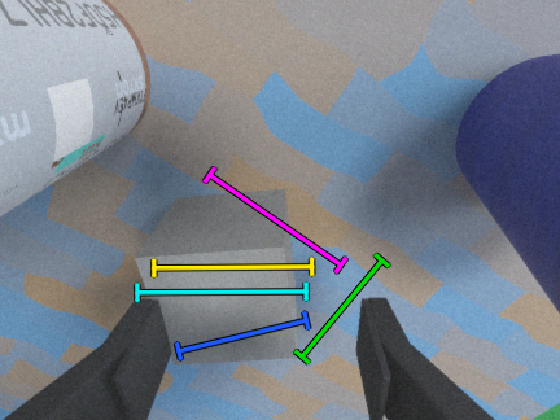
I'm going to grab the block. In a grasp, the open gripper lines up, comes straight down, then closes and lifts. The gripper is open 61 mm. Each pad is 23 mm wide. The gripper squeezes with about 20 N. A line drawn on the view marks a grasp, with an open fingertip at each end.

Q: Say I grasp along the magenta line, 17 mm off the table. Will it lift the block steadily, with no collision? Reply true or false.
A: false
